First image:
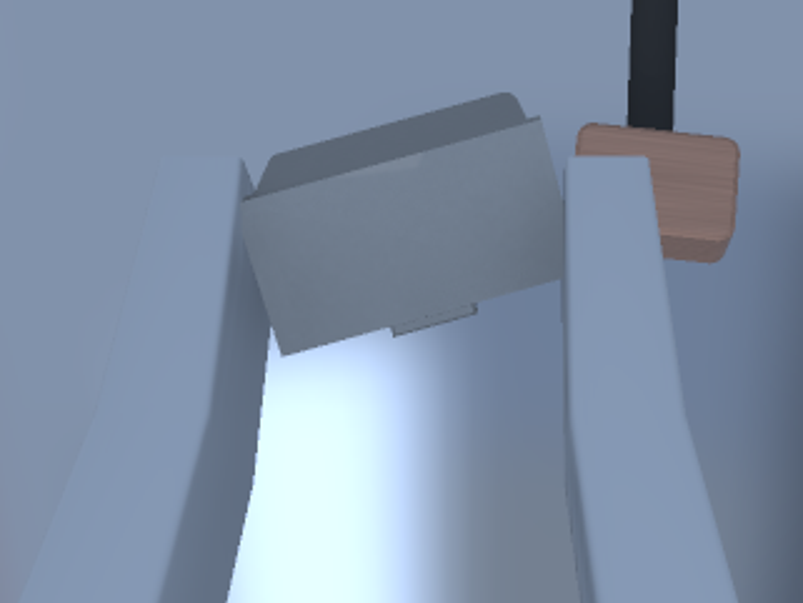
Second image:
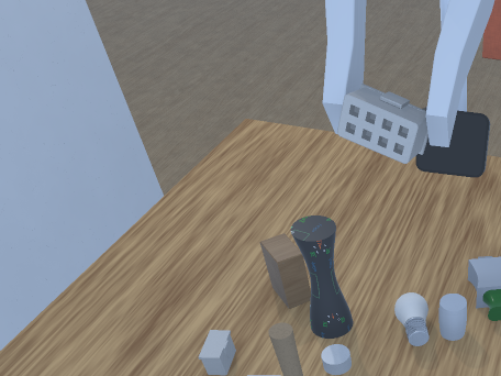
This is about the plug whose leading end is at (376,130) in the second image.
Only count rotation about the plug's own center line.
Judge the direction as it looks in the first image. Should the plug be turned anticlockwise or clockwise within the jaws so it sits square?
clockwise
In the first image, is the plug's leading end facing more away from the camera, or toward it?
away
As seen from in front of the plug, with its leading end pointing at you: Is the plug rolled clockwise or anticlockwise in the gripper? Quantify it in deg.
15 degrees clockwise
